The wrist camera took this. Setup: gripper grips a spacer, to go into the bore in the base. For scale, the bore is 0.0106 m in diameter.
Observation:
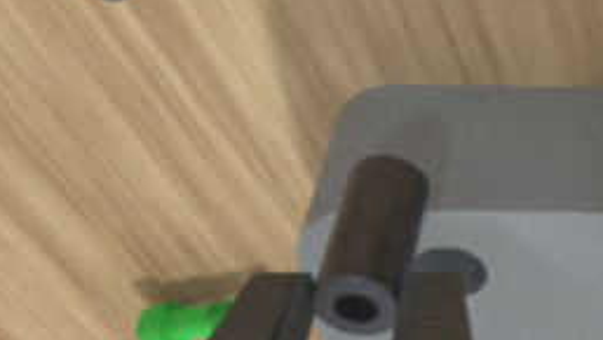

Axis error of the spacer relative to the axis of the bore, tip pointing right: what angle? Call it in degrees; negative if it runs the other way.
1

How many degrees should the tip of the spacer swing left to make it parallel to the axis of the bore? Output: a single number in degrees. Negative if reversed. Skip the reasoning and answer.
1

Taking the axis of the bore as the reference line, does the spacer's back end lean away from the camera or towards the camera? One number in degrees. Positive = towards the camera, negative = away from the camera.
0

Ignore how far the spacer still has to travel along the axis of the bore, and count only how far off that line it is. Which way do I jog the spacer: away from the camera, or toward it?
away

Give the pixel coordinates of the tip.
[389, 185]

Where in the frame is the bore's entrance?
[448, 273]

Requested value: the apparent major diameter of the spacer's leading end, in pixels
82 px

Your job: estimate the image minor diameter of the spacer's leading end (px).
57 px

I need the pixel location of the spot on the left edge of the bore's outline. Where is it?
[410, 266]

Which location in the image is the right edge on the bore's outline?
[487, 279]

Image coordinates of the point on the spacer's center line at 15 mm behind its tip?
[365, 275]

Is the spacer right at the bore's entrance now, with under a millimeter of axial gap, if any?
Yes

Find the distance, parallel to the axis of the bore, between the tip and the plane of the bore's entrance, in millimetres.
0.3 mm

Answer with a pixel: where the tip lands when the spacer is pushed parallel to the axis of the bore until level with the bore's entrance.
[389, 183]

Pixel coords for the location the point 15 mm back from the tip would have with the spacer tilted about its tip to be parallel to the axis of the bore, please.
[367, 276]
